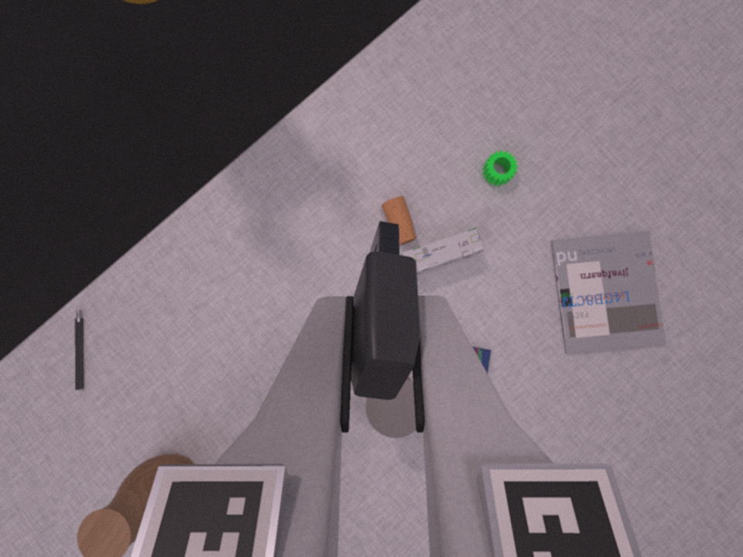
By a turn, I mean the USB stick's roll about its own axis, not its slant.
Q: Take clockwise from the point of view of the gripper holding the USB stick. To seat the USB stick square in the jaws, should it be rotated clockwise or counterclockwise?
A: counterclockwise
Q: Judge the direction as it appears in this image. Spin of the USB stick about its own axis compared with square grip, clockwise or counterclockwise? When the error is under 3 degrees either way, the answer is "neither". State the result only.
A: clockwise
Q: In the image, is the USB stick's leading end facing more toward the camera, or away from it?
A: away
